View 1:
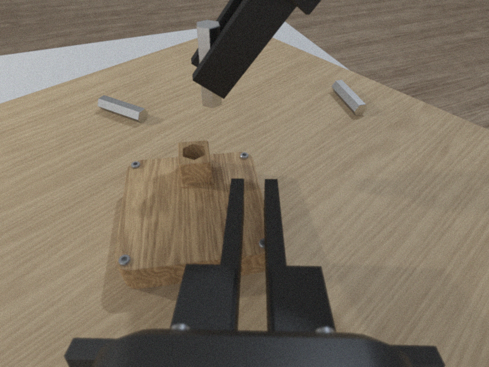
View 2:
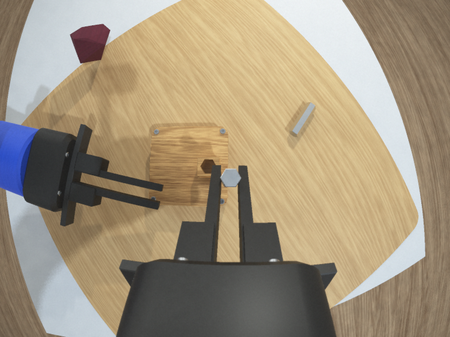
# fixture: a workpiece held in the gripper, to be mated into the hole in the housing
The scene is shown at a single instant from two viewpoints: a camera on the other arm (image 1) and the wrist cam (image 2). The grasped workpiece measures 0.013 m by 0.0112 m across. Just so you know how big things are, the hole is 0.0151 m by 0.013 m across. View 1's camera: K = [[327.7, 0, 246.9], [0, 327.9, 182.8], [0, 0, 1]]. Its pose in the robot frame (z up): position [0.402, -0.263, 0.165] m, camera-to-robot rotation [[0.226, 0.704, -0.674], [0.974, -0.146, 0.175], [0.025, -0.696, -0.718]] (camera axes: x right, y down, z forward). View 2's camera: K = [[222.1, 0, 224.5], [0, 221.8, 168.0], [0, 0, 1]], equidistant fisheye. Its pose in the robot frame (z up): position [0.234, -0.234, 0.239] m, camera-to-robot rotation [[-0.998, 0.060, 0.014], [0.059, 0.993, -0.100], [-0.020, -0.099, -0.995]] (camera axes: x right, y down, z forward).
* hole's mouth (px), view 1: [193, 151]
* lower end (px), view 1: [211, 103]
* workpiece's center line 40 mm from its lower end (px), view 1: [208, 32]
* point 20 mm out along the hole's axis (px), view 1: [190, 123]
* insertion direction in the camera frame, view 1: [-0.02, 0.70, 0.72]
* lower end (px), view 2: [228, 180]
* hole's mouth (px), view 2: [208, 166]
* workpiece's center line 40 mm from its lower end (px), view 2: [230, 178]
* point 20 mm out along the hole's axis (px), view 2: [206, 163]
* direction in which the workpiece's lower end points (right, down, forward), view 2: [-0.02, 0.08, 1.00]
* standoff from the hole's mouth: 20.5 mm
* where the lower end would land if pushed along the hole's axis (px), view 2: [228, 181]
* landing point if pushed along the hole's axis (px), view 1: [213, 131]
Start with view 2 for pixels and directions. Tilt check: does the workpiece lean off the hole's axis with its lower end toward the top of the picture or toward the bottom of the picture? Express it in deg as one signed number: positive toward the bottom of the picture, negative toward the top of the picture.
-0.9
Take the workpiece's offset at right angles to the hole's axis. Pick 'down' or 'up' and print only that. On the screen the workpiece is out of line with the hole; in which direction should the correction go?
up
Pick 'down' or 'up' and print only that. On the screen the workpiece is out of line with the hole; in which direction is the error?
down
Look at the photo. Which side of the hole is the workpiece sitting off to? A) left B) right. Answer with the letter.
B
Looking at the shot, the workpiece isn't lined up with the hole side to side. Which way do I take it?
Left
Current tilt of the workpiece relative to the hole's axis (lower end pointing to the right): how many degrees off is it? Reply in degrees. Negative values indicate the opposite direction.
-2.2
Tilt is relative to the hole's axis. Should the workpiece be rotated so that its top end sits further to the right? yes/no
no
